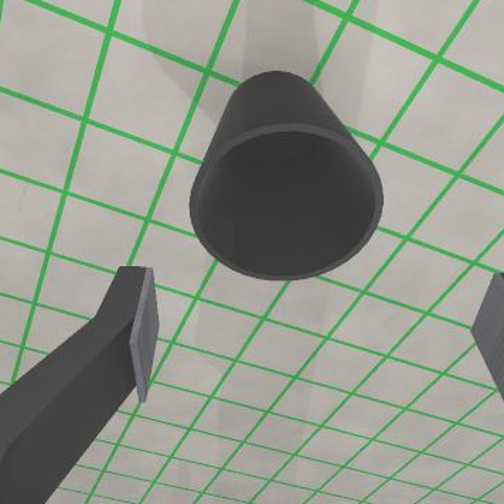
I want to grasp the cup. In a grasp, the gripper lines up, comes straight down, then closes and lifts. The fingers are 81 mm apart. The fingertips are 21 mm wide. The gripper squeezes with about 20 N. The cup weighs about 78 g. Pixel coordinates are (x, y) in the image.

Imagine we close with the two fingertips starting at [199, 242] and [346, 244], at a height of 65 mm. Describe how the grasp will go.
It slips out as the fingers close.
